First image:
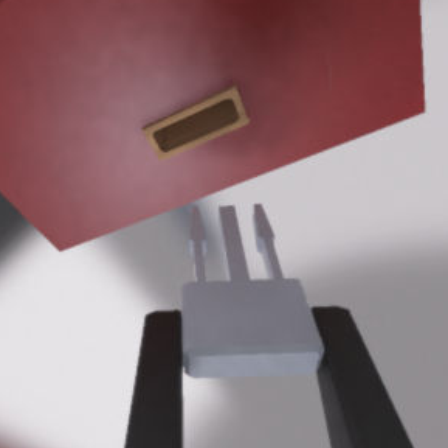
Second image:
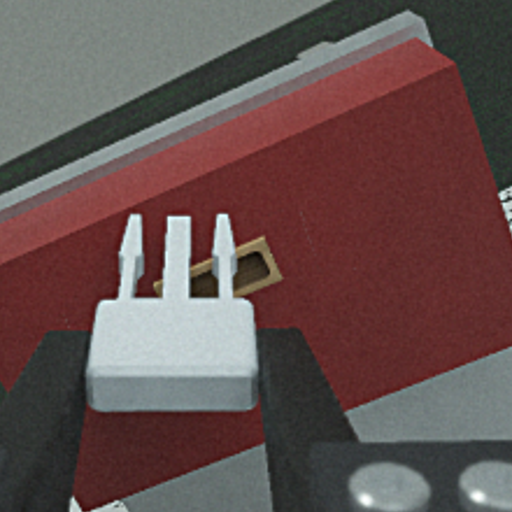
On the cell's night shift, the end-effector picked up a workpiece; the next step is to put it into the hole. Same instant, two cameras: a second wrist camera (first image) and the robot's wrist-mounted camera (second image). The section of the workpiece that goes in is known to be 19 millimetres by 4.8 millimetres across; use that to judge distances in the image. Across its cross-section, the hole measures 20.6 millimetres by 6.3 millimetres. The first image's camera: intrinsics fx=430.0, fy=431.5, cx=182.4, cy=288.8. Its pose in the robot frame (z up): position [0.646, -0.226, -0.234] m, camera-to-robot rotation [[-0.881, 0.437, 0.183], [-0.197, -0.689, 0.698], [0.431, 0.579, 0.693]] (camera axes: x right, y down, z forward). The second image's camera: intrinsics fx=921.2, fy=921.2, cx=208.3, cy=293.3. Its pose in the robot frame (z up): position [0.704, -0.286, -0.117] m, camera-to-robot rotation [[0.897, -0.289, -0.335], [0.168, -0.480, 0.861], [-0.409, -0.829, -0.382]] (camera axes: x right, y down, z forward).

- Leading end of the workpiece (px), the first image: (226, 213)
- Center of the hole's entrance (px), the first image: (195, 126)
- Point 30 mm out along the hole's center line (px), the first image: (199, 209)
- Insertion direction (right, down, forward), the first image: [-0.01, -0.77, 0.64]
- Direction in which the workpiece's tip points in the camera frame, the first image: [-0.02, -0.67, 0.75]
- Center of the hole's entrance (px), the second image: (217, 282)
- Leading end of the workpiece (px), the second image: (179, 226)
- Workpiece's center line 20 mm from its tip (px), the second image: (176, 286)
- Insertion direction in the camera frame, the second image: [-0.03, -0.41, 0.91]
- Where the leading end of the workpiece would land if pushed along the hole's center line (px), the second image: (179, 204)
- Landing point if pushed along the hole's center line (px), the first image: (222, 183)
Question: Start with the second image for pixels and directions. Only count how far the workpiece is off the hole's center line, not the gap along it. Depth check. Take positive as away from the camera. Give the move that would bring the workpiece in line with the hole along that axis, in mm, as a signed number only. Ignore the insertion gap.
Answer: +16.3
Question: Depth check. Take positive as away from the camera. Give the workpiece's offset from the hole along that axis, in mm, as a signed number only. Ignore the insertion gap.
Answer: -16.3
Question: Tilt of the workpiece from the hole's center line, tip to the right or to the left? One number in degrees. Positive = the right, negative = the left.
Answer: 1.4
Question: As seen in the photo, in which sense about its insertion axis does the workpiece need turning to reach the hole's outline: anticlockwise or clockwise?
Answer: anticlockwise
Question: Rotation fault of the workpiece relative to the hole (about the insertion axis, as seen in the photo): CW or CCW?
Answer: CW
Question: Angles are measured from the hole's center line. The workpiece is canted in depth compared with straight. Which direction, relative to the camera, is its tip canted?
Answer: Toward the camera
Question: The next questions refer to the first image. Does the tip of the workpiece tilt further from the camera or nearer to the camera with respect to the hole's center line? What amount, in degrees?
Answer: 8.1° further
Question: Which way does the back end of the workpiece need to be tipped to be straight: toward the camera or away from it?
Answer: The back end needs to be tipped away from the camera.
